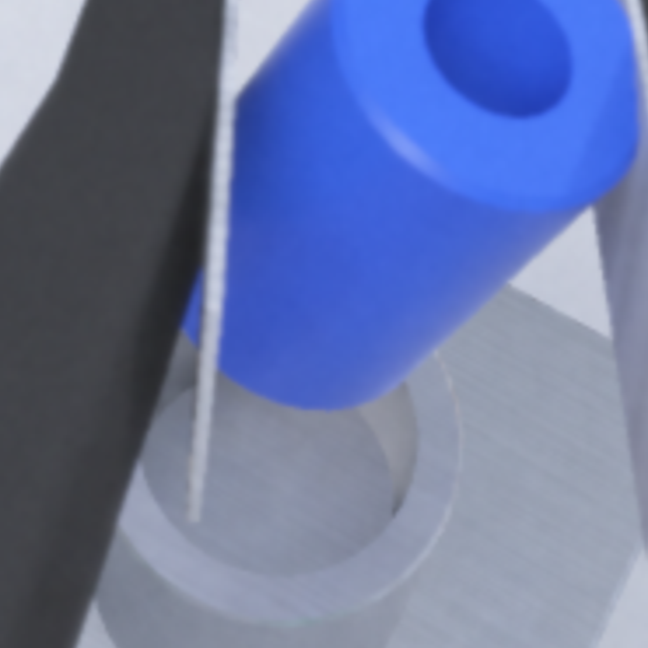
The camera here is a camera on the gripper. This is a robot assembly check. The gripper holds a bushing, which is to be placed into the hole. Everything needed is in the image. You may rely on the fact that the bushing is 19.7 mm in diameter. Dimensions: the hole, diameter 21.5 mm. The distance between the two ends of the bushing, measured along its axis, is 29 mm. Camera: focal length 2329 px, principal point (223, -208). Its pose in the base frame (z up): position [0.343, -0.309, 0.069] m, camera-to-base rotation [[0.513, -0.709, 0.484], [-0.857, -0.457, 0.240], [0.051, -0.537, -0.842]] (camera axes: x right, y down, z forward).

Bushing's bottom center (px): (299, 264)
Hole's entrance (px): (277, 431)
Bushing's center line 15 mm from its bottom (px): (394, 159)
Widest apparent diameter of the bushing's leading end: 307 px
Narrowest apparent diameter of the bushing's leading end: 252 px
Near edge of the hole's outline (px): (247, 571)
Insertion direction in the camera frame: [-0.05, 0.54, 0.84]
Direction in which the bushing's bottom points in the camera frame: [-0.36, 0.57, 0.74]
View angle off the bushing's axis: 34.2 degrees
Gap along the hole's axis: 32.3 mm
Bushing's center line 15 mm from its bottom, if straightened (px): (319, 171)
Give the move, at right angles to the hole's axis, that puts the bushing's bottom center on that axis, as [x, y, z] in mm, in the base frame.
[-0.4, -1.3, 0.0]
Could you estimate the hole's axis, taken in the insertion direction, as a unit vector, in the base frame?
[0.00, 0.00, -1.00]
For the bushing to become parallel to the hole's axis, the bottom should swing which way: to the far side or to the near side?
Far side
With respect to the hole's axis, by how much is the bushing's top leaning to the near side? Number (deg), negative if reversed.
-8.9
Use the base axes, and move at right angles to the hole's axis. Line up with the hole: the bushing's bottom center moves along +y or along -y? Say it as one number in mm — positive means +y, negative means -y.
-1.3
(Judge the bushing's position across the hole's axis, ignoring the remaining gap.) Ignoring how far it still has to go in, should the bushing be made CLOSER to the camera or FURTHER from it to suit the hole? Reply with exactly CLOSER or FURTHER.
CLOSER
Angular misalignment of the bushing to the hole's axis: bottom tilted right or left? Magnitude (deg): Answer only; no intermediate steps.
Left, 16.3 degrees
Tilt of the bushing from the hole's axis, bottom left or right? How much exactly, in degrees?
Left, 16.3 degrees
